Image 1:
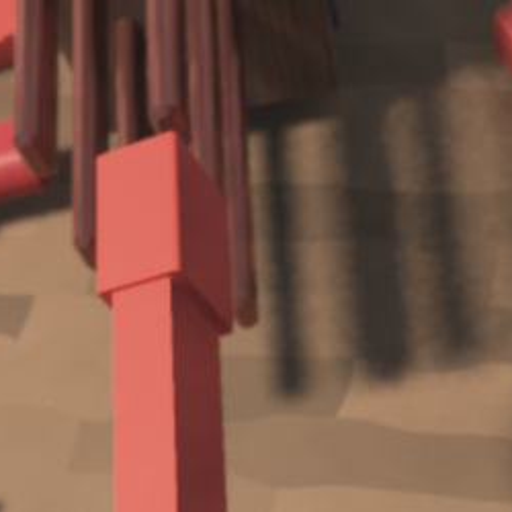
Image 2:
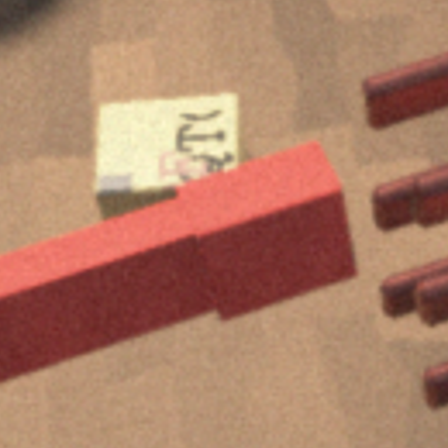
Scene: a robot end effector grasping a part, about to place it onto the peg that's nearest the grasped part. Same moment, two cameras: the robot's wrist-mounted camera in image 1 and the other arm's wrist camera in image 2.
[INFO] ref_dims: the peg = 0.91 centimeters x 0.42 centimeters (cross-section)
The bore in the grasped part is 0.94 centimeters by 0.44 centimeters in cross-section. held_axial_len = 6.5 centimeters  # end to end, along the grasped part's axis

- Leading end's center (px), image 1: (163, 180)
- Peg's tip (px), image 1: (170, 134)
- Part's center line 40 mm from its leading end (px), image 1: (172, 481)
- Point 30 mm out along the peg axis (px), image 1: (177, 340)
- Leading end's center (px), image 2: (338, 209)
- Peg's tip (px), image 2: (412, 205)
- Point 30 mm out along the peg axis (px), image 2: (194, 277)
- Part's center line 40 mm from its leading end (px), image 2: (35, 308)
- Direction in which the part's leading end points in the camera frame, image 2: [0.94, -0.32, 0.15]
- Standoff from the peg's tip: 10 mm
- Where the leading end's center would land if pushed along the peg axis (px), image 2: (411, 185)
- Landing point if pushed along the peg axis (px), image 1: (161, 113)

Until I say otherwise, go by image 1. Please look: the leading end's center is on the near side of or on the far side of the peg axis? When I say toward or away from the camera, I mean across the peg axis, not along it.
Near side

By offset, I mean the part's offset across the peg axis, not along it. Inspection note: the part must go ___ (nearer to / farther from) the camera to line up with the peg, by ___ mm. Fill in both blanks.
Farther from, 4 mm

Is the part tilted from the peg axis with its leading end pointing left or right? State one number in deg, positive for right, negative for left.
0

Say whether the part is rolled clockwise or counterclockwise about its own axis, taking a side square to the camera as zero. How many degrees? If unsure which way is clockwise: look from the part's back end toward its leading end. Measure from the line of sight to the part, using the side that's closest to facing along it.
Counterclockwise, 25 deg

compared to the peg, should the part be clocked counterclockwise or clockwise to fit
clockwise

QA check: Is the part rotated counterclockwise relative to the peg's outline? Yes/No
Yes
